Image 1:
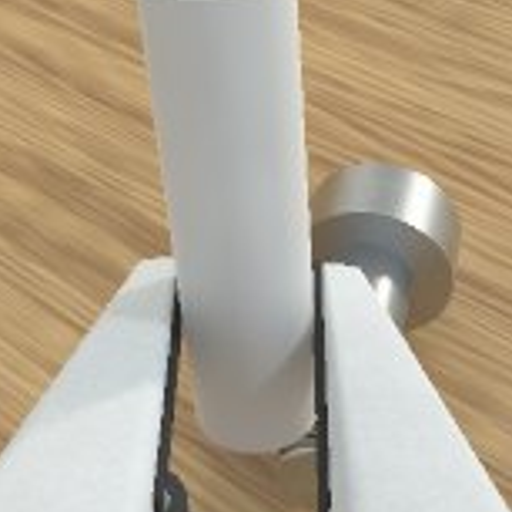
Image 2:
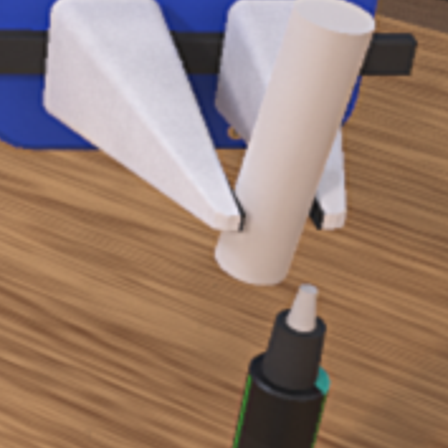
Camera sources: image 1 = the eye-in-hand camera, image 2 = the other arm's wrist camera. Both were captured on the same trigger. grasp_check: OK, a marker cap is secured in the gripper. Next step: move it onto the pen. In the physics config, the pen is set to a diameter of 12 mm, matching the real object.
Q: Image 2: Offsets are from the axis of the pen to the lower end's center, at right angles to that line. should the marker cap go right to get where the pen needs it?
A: yes
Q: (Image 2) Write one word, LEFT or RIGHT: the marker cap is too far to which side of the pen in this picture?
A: LEFT
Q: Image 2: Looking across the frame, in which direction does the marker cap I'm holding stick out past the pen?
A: To the left.
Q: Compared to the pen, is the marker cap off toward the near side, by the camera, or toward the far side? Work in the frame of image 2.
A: Toward the near side, 8 mm.
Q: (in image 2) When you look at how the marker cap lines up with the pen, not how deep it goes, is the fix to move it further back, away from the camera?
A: Yes
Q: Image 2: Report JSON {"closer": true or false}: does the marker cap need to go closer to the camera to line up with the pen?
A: {"closer": false}
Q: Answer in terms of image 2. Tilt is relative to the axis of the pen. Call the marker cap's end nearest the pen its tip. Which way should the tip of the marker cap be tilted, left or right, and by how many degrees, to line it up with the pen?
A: Right, 6 degrees
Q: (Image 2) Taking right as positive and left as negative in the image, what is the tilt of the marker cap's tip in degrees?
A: -6°
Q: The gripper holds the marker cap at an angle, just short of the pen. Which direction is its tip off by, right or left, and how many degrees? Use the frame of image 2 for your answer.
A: Left, 6 degrees
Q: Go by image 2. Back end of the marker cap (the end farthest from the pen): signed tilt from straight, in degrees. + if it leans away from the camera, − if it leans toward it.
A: -3°
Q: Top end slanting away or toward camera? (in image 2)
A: toward
